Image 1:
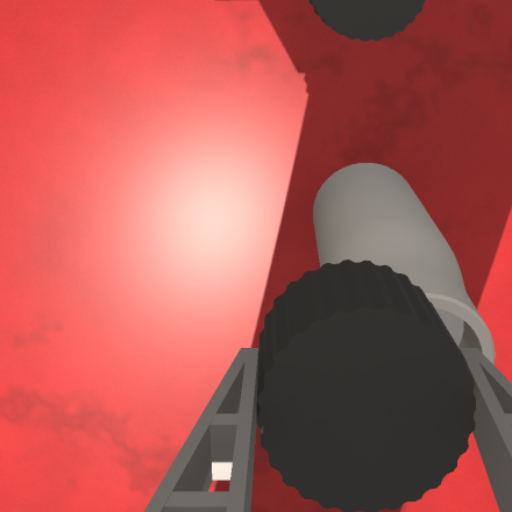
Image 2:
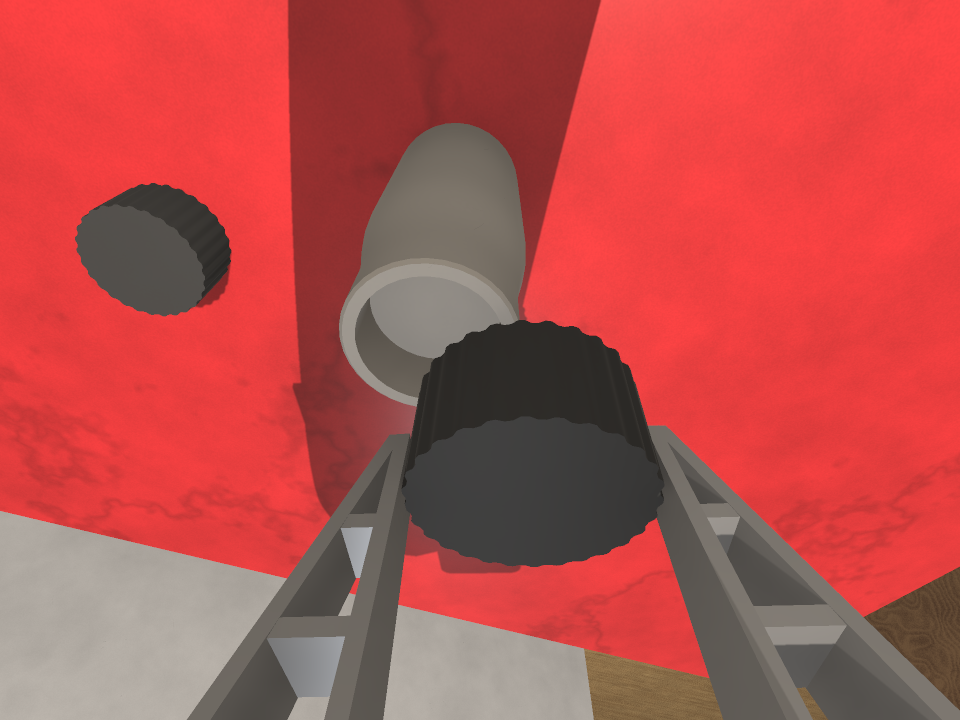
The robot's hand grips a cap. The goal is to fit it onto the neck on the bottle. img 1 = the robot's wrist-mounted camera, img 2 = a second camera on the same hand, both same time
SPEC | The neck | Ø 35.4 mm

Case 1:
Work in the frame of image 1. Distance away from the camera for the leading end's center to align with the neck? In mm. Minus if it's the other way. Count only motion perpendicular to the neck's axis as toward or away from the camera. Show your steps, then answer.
Image 1: leading end at (350, 348), neck at (422, 363)
Image 2: leading end at (526, 406), neck at (429, 343)
Let g be the gap along the axis, d the offset away from image 1's camera, and s the offset to the right in image 1
s ≈ -14.8 mm
In image 1 it looks -7.4 mm out along the axis: 0.61 g + 0.79 d + 0.06 s = -7.4
In image 2 it looks 8.6 mm out along the axis: 0.58 g - 0.7 d + 0.42 s = 8.6
Solving: g = 8.1 mm, d = -14.5 mm
So: 14.5
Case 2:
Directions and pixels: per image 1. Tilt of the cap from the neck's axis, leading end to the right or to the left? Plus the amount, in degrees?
2° left
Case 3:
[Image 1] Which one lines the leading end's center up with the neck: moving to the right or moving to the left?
Right
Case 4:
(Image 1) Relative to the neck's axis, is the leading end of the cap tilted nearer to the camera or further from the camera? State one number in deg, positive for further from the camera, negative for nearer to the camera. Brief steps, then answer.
If it were straight, the cap would be seen about 35° from end-on
It's seen about 31° from end-on
Its tail end leans 35 - 31 = 4° nearer to the camera, so its leading end points further from the camera
So: 4
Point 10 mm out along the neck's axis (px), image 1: (433, 391)
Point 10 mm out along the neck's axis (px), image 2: (424, 375)
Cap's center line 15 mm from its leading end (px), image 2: (529, 471)
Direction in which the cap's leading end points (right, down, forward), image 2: [0.04, -0.65, 0.76]
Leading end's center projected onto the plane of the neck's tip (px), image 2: (524, 379)
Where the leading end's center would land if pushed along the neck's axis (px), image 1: (346, 327)
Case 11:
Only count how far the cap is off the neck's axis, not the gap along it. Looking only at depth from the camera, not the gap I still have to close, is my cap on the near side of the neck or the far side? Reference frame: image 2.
It's on the far side.
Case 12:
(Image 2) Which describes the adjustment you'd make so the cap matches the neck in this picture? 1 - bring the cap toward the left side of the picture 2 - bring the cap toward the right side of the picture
1
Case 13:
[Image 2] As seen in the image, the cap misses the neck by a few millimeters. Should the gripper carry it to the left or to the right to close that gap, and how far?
To the left, 19.1 mm
